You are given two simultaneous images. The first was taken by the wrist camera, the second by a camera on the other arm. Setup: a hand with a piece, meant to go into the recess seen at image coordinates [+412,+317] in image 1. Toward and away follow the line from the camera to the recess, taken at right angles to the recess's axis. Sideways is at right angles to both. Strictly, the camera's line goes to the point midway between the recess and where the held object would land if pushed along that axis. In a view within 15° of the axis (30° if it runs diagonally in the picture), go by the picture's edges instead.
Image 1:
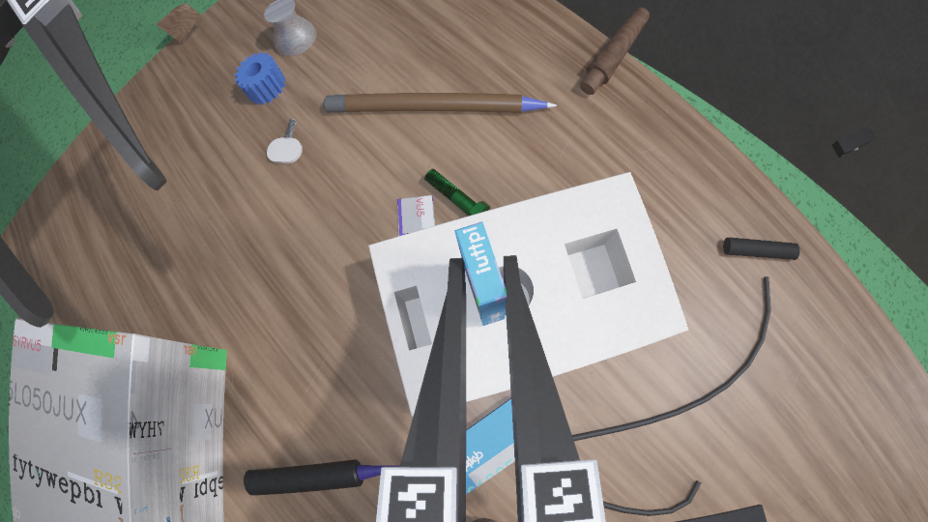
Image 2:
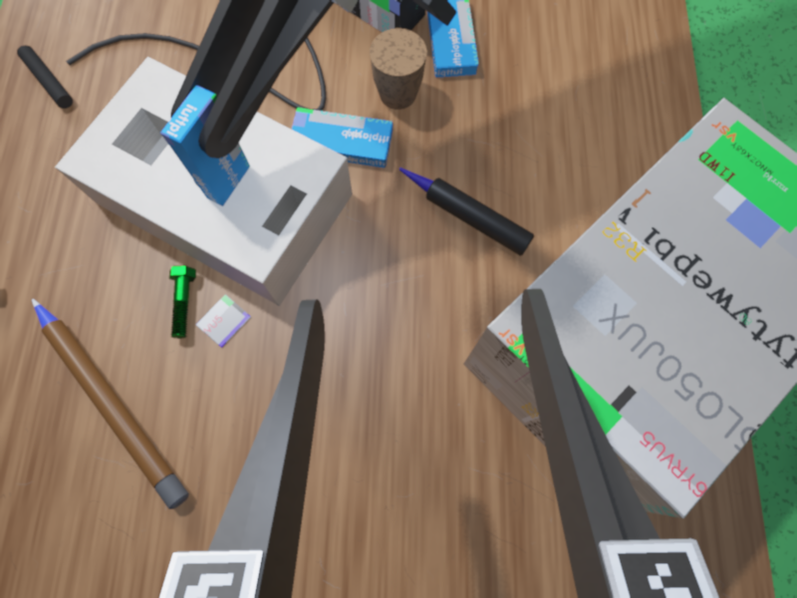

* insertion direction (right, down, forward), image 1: [0.06, 0.24, 0.97]
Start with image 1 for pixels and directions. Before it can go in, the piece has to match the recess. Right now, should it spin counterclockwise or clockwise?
clockwise
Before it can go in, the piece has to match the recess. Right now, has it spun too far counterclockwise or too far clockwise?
counterclockwise
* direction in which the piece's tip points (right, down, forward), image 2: [0.00, 0.29, 0.96]
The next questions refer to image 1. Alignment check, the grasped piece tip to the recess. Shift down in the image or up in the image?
down
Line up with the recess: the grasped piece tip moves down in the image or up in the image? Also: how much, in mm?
9.7 mm down
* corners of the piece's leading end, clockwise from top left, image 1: (466, 271), (485, 265), (502, 318), (484, 324)
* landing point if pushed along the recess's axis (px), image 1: (484, 294)
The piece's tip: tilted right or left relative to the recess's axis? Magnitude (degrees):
0°
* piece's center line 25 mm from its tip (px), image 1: (483, 282)
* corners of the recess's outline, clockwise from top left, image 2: (290, 184), (307, 193), (278, 236), (261, 226)
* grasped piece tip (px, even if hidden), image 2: (229, 182)
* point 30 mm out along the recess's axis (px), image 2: (271, 179)
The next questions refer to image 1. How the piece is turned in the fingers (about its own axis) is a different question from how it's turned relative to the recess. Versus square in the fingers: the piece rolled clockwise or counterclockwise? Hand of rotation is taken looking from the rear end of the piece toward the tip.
counterclockwise
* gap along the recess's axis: 0.1 mm
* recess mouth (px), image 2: (284, 209)
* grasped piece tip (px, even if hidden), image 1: (484, 294)
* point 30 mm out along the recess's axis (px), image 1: (399, 307)
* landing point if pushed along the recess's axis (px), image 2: (229, 182)
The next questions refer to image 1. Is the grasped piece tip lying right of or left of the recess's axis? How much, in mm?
30.4 mm right
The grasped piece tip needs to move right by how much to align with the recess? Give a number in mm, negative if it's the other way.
-30.4
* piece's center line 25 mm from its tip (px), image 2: (213, 155)
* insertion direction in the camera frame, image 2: [0.00, 0.29, 0.96]
